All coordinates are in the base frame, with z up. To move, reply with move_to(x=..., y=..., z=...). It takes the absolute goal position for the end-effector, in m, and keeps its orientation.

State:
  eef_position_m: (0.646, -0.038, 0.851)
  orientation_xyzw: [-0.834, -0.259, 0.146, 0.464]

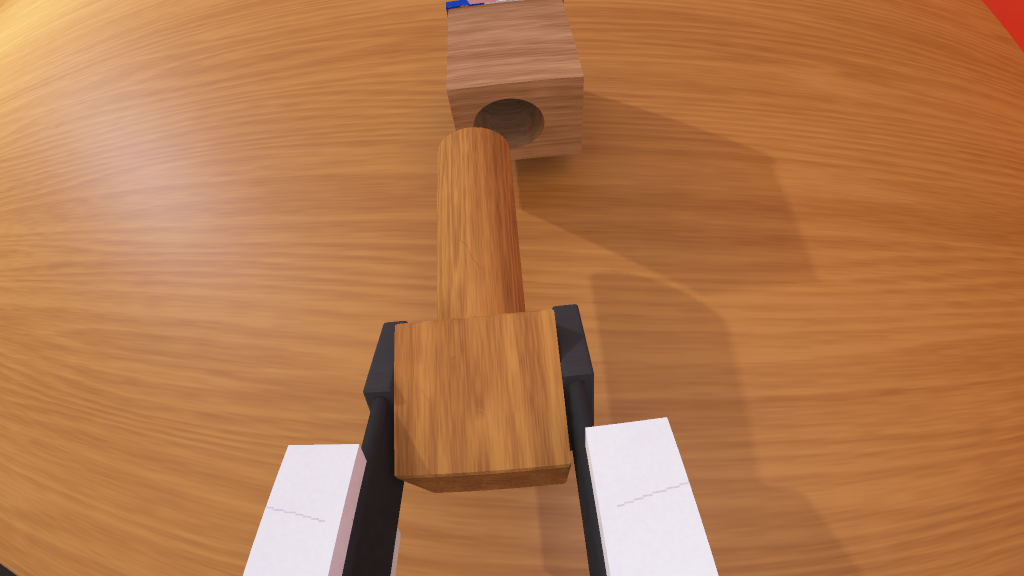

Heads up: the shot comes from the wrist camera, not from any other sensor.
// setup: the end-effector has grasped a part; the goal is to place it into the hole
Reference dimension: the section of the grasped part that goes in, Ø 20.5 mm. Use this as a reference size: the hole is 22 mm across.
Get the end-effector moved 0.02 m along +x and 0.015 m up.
move_to(x=0.666, y=-0.038, z=0.866)
